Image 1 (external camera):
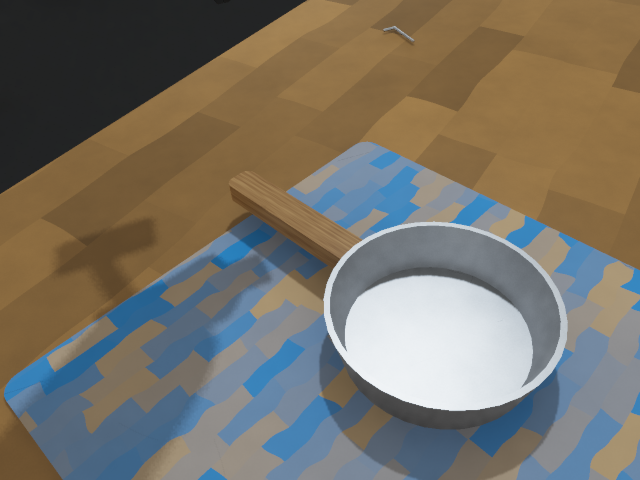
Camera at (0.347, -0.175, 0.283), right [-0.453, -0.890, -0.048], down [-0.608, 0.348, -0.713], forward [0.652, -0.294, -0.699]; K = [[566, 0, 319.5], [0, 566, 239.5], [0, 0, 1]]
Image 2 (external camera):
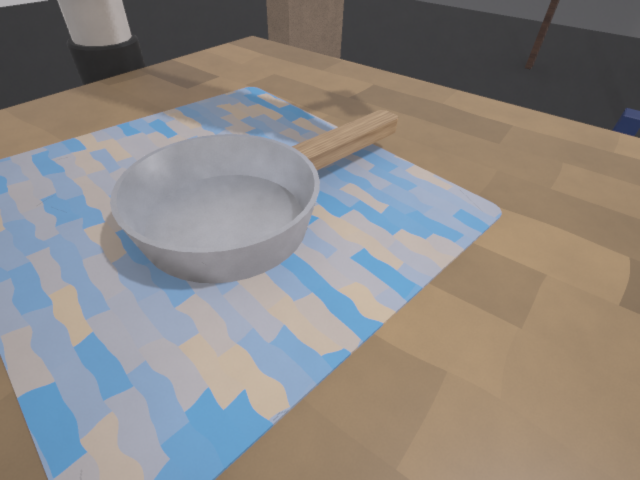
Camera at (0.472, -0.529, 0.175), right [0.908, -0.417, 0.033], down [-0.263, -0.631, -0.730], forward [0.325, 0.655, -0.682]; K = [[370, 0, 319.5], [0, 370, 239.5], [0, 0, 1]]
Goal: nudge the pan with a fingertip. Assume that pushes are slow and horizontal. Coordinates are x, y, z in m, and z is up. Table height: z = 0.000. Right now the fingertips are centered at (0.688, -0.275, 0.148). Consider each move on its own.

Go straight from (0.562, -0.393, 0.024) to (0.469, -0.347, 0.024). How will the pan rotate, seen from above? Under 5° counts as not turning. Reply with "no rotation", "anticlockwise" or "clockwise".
clockwise

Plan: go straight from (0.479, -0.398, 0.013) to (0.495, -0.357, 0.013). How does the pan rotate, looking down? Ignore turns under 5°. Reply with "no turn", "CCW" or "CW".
no turn

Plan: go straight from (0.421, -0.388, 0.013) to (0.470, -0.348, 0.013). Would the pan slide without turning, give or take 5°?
Yes

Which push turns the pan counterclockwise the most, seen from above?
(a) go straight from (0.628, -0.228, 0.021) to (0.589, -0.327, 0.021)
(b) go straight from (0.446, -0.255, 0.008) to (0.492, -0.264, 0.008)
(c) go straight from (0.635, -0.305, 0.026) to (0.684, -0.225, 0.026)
(c)

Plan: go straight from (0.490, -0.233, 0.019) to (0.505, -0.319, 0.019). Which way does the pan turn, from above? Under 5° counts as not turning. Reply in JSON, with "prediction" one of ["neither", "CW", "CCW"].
{"prediction": "CCW"}

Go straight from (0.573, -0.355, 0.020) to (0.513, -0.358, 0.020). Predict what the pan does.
It slides, and turns clockwise by about 30° (seen from above).

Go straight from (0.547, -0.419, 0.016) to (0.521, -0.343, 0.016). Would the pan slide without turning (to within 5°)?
Yes

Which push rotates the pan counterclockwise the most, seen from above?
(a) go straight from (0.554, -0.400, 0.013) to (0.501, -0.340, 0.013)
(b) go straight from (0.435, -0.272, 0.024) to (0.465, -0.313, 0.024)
(b)
